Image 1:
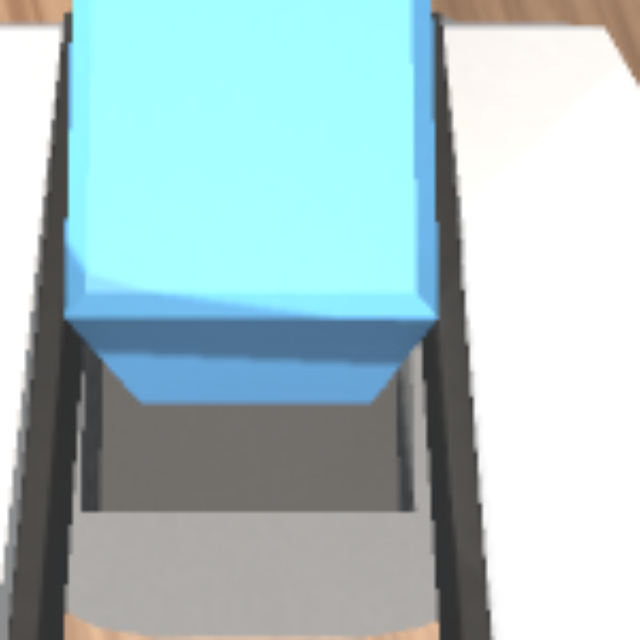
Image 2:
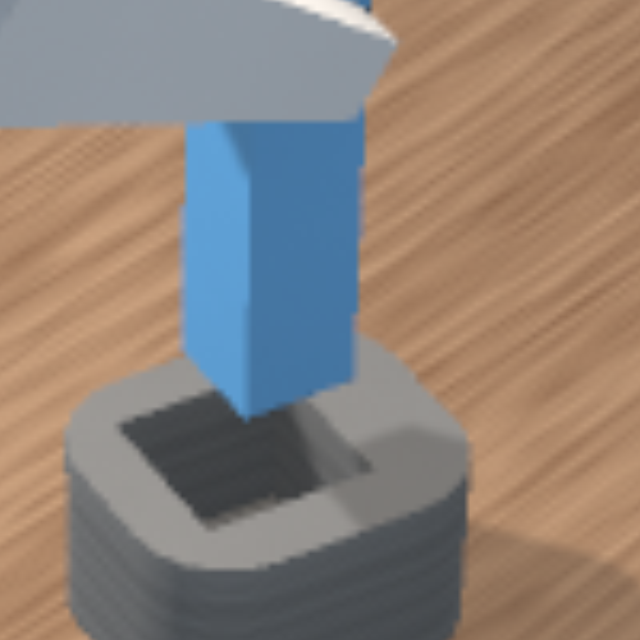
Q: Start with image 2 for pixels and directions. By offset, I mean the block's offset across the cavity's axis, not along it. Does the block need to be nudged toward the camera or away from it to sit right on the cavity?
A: Toward it

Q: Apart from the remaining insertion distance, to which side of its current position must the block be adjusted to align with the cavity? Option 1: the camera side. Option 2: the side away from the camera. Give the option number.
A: 1

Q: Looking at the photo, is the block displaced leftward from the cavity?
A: No

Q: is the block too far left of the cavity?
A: no
